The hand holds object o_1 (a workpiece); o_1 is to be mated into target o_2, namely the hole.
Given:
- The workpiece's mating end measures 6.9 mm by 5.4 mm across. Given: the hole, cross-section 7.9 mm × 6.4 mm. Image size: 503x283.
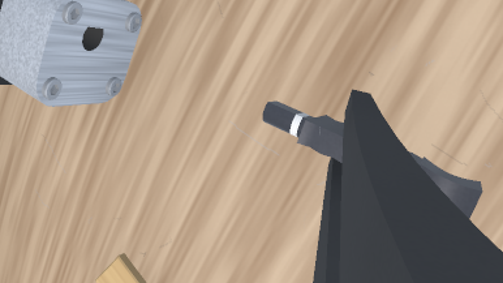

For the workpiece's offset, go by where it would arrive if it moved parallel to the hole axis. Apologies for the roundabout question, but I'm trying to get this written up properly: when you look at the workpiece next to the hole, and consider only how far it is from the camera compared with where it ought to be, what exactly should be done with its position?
Move it closer to the camera
